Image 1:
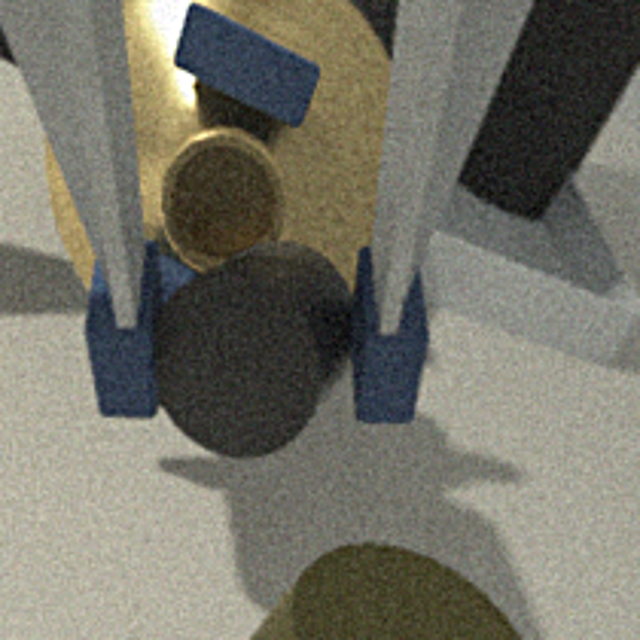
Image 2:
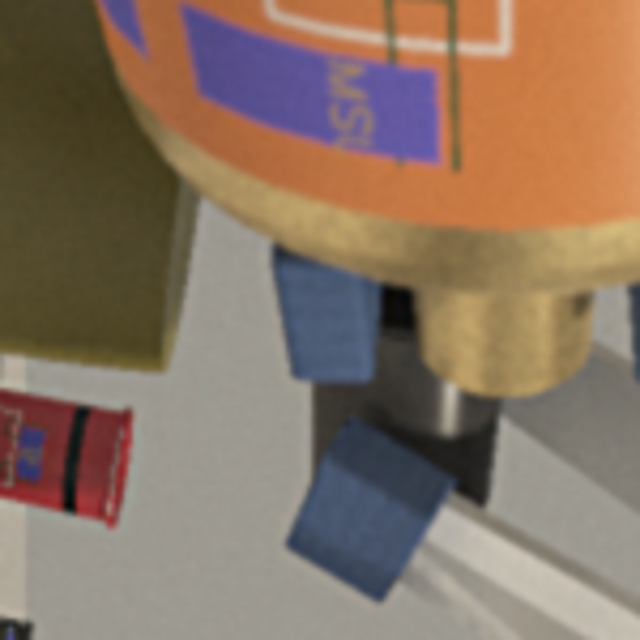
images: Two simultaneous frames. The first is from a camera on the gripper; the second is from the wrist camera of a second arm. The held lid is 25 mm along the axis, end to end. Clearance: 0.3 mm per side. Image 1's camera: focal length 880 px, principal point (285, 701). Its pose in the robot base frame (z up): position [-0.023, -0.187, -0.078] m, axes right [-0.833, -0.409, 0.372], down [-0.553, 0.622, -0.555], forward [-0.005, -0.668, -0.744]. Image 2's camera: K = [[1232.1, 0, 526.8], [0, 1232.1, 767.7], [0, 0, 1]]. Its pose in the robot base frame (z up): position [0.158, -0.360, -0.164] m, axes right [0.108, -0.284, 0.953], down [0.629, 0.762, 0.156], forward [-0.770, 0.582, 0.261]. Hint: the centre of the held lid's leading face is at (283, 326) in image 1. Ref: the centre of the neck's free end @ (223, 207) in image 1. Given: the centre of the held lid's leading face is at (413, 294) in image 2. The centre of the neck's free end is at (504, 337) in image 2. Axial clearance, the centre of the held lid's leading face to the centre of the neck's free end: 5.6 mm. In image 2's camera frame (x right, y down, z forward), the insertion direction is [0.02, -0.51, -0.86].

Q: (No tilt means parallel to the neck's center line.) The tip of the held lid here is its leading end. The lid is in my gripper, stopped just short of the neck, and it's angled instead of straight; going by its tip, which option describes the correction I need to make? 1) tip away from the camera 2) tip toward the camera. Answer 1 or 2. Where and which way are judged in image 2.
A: 2
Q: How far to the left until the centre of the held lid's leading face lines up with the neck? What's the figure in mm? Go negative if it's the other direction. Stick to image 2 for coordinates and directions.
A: -10
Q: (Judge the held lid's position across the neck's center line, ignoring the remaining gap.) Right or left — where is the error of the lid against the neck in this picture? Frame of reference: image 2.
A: Left
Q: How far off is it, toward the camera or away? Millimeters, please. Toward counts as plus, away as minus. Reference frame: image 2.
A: -15 mm
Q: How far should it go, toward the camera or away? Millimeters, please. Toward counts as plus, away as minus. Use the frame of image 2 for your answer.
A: +15 mm
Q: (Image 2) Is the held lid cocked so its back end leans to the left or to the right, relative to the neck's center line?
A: Left
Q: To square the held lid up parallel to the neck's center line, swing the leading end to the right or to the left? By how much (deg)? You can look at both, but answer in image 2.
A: Left, 6.8°
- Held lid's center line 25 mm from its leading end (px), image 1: (233, 369)
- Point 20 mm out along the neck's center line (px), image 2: (503, 470)
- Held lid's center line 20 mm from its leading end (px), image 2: (404, 446)
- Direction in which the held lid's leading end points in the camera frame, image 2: [0.12, -0.72, -0.69]
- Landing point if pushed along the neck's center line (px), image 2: (410, 253)
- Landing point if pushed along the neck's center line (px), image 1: (282, 317)
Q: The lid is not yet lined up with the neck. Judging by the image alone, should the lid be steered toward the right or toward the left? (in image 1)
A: Toward the left
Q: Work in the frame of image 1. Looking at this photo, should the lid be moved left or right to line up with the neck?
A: It should be moved left.
